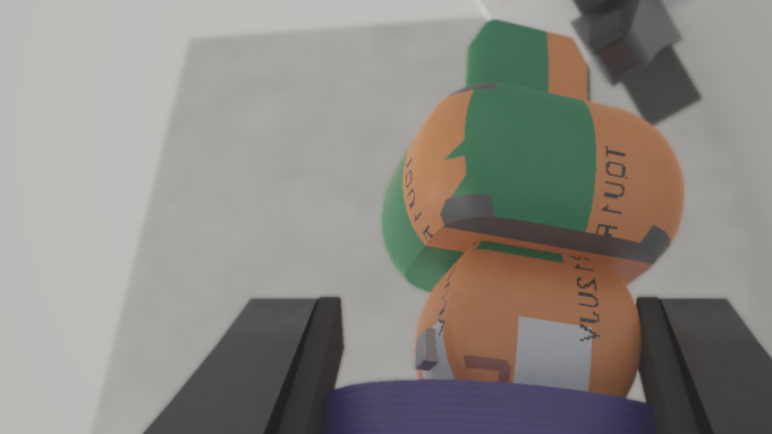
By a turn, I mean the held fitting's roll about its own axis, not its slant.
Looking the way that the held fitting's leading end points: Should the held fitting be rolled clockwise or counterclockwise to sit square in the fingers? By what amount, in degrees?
counterclockwise, 20°
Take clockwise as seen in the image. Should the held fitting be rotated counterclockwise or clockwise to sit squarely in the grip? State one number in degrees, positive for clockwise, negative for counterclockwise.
-20
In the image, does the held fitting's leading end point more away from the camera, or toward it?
away
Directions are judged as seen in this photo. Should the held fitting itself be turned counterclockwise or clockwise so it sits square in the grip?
counterclockwise
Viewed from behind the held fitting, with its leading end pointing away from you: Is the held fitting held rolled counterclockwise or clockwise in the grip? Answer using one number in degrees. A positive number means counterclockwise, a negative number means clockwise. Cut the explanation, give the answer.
-20
